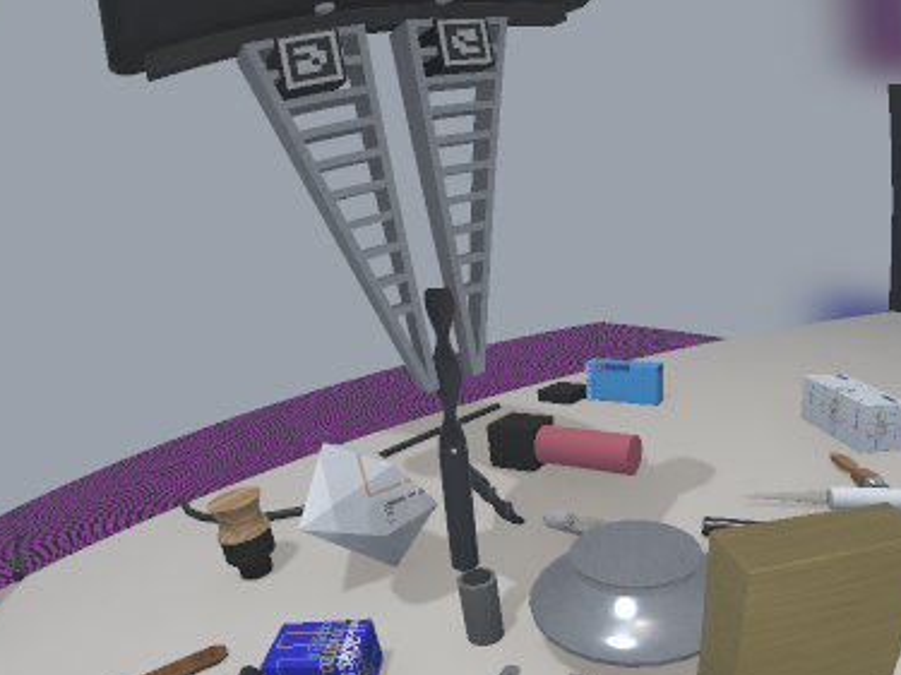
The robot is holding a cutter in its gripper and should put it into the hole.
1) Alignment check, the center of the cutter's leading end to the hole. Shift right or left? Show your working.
Lower end at [465, 566], hole at [476, 577]
Gap along the axis ≈ 6.8 mm
Pushed straight in, it lands at [468, 583]
Its miss has a component of 8.5 px left
Scale that way ≈ 2.92 px/mm
Offset = 8.5 / 2.92 = 2.9 mm
Final answer: right
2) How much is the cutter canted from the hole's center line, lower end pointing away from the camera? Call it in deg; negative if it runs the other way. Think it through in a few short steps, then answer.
If it were straight, the cutter would be seen about 60° from end-on
It's seen about 68° from end-on
Its upper end leans 68 - 60 = 8° farther from the camera, so its lower end points closer to the camera
Final answer: -8
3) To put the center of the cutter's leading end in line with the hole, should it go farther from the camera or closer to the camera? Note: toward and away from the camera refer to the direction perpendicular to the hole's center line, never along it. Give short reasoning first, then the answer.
Lower end at [465, 566], hole at [476, 577]
Gap along the axis ≈ 6.8 mm
Pushed straight in, it lands at [468, 583]
Its miss has a component of 5.4 px closer to the camera
Scale that way ≈ 1.53 px/mm
Offset = 5.4 / 1.53 = 3.5 mm
Final answer: farther
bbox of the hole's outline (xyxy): [461, 569, 491, 585]
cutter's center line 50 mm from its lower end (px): [450, 417]
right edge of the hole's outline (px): [491, 574]
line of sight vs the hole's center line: 59°
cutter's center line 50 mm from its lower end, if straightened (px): [443, 423]
